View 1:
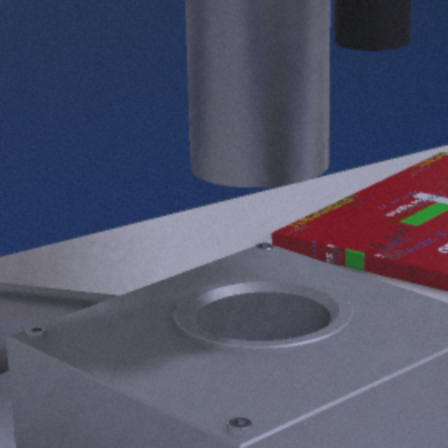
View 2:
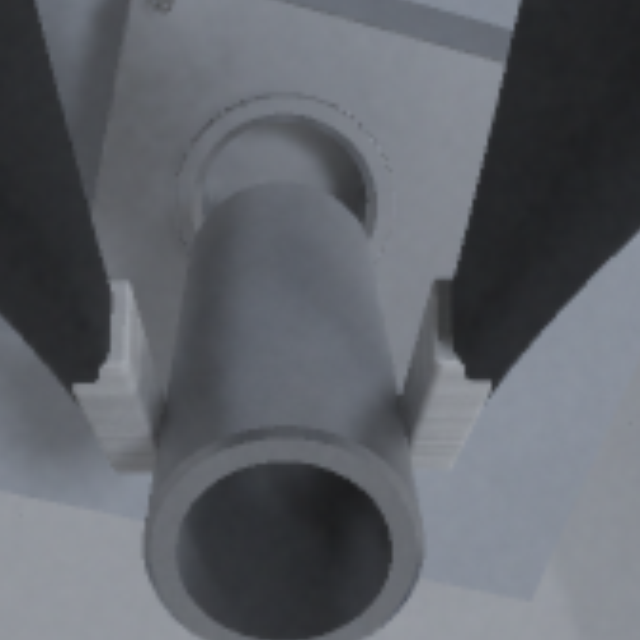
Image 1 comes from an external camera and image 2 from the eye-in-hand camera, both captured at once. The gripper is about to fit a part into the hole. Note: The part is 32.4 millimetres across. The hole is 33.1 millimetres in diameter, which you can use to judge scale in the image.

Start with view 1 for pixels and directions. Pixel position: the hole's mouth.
(262, 310)

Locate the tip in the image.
(259, 165)

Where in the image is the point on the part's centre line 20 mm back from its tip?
(258, 81)

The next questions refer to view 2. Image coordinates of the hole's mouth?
(284, 208)

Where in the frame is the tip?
(281, 273)

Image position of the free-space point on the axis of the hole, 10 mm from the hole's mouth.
(284, 225)

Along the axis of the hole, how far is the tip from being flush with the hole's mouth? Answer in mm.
36.5 mm

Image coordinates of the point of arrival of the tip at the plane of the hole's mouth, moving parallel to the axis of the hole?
(280, 205)

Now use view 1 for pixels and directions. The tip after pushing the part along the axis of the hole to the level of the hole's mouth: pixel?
(261, 308)
